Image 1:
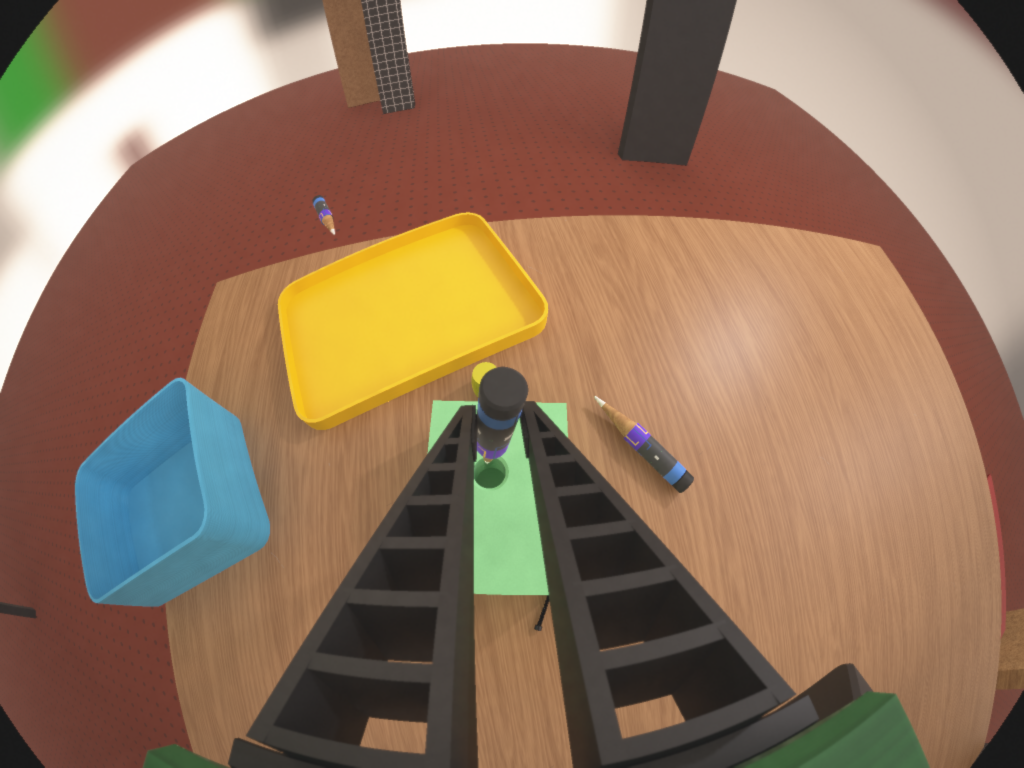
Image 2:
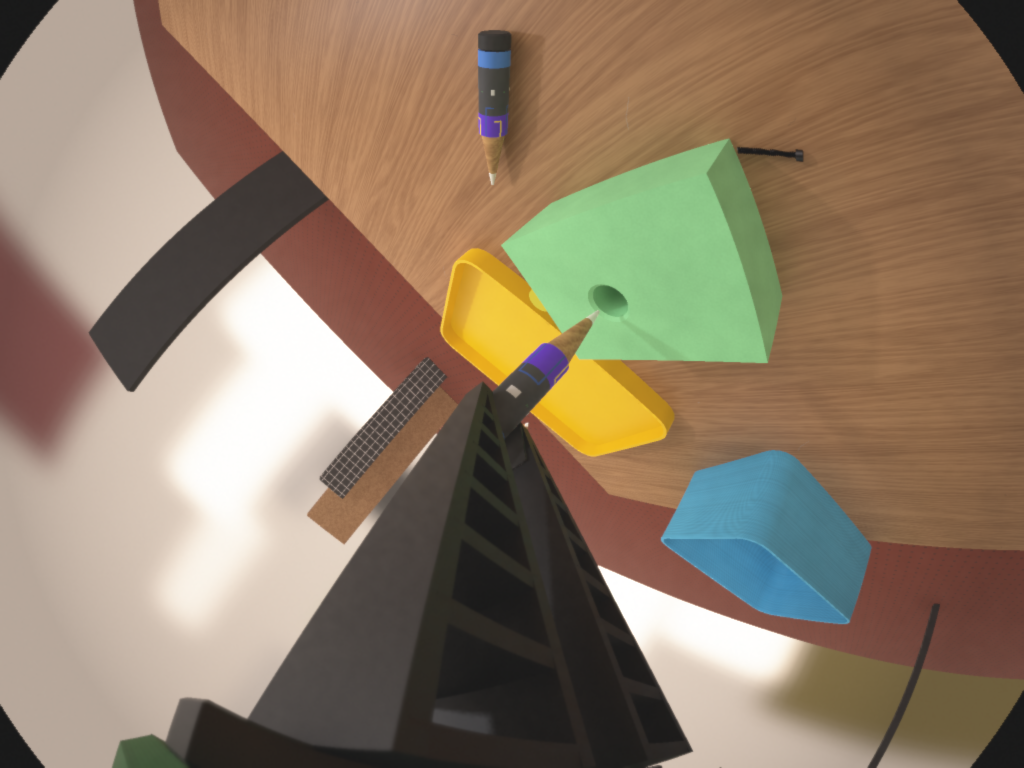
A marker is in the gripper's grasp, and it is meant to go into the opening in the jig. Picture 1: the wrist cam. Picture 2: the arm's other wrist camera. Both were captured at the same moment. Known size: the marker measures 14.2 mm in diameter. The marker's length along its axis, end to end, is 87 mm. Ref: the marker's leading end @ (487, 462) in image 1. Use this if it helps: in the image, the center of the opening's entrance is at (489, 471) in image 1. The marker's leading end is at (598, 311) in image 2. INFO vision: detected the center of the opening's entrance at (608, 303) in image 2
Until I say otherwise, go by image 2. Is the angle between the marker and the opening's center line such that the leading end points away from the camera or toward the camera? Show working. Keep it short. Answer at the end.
If it were straight, the marker would be seen about 50° from end-on
It's seen about 47° from end-on
Its rear end leans 50 - 47 = 3° toward the camera, so its leading end points away from the camera
=> Away

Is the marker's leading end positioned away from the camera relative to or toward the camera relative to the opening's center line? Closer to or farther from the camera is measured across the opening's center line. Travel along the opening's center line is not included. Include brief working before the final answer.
Image 2: leading end at (598, 311), opening at (608, 303)
Image 1: leading end at (487, 462), opening at (489, 471)
Let g be the gap along the axis, d the offset away from image 2's camera, and s the offset to the right in image 2
s ≈ -1.4 mm
In image 2 it looks 5.4 mm out along the axis: 0.75 g + 0.66 d = 5.4
In image 1 it looks 5.0 mm out along the axis: 0.24 g + 0.91 d - 0.33 s = 5.0
Solving: g = 3.7 mm, d = 4.0 mm
=> Away

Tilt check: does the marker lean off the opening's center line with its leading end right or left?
Right
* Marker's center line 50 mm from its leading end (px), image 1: (494, 429)
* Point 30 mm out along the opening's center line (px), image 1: (485, 455)
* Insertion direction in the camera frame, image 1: [0.00, 0.43, 0.90]
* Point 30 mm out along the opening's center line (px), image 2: (573, 351)
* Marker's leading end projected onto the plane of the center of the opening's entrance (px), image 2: (602, 306)
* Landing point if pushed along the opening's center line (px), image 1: (487, 463)
